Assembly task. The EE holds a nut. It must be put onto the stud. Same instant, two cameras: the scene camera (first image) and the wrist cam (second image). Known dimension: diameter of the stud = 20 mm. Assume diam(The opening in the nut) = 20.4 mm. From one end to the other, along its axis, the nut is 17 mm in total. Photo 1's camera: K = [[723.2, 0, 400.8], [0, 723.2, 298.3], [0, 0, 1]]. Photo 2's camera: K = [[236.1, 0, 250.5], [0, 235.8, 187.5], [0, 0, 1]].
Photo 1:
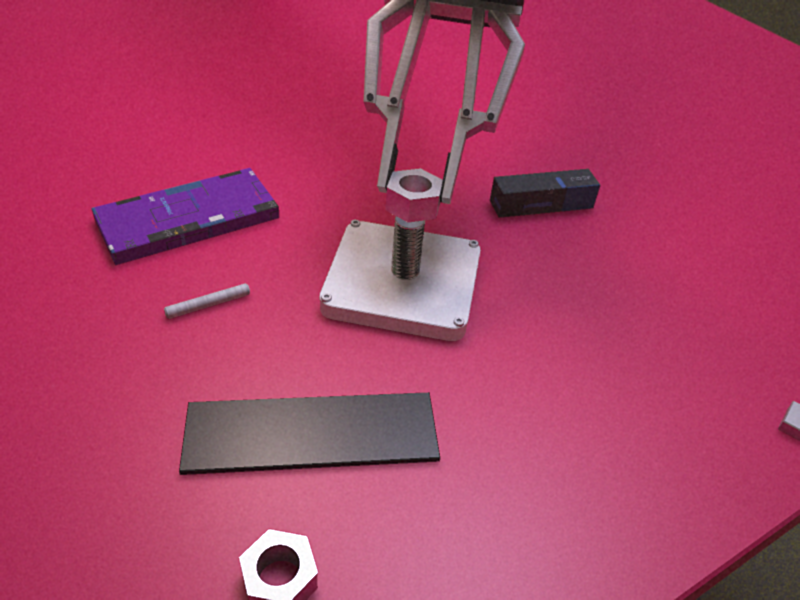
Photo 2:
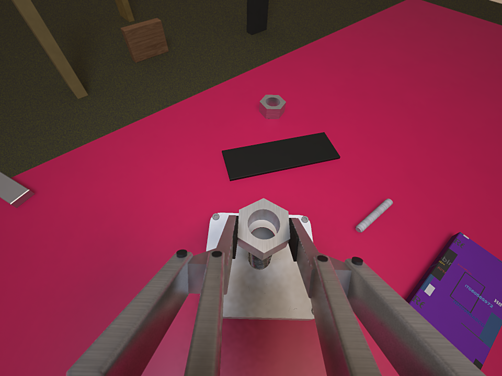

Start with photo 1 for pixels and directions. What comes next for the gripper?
Swing the nut's tail end 3° to the near side, pivoting on its lower end. Move the nut 1 mm left. Then guide it straight on.
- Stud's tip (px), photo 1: (410, 218)
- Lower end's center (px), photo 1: (413, 206)
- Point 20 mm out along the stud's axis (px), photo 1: (412, 192)
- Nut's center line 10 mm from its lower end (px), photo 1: (414, 193)
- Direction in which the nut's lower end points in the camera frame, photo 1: [-0.08, 0.75, 0.65]
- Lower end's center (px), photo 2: (262, 233)
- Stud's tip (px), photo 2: (262, 238)
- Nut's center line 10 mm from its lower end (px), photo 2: (263, 227)
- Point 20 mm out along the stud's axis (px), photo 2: (264, 227)
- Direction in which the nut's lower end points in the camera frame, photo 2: [-0.02, 0.52, 0.85]
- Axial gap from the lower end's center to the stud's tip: 10 mm
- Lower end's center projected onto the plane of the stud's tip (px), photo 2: (261, 238)
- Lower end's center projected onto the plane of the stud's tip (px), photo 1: (411, 218)
